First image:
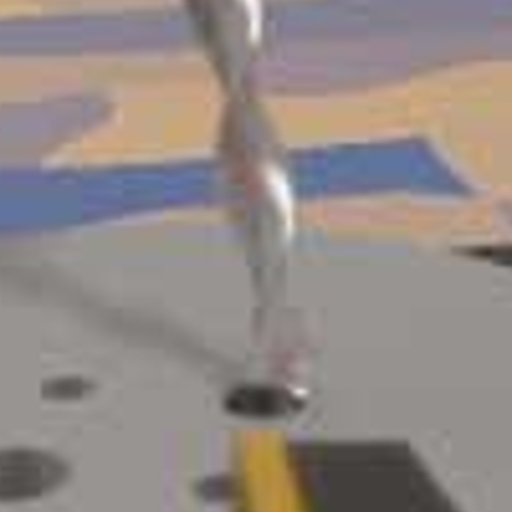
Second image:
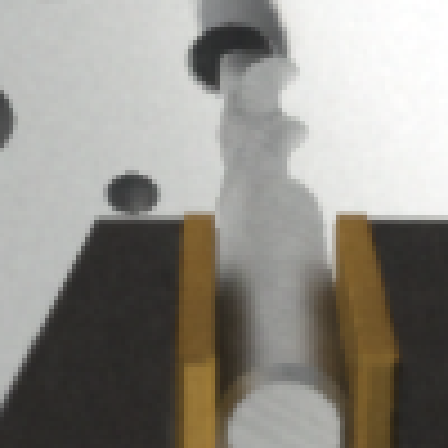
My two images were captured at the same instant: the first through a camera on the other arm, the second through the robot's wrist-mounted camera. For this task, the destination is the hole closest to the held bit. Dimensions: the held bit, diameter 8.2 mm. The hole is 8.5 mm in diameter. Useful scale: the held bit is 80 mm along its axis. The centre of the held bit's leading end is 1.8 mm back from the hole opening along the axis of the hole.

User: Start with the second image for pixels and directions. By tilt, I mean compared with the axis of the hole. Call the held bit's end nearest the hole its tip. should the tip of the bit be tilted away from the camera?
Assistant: no

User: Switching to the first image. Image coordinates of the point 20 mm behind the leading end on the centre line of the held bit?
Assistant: (255, 184)

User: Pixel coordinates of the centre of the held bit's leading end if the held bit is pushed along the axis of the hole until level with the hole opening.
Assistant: (287, 394)

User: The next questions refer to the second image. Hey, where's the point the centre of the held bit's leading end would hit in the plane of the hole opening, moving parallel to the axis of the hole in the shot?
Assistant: (258, 58)

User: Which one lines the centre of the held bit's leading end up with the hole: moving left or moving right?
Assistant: left

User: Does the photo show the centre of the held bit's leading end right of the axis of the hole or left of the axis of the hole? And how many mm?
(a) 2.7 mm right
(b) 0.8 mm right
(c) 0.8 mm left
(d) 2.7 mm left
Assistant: a

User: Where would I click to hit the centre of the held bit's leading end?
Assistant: (258, 69)

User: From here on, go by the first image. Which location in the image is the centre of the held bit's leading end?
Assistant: (286, 378)

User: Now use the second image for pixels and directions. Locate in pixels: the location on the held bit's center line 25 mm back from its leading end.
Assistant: (264, 145)

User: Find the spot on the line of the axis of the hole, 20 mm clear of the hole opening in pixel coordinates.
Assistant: (234, 190)

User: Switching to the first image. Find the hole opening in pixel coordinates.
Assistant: (263, 399)

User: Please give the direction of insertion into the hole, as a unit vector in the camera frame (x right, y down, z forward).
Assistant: [0.06, 0.93, 0.35]

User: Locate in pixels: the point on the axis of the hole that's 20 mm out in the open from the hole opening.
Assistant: (257, 214)

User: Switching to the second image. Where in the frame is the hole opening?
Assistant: (231, 61)

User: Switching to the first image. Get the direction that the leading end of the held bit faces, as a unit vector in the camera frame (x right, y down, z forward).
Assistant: [0.16, 0.99, -0.01]
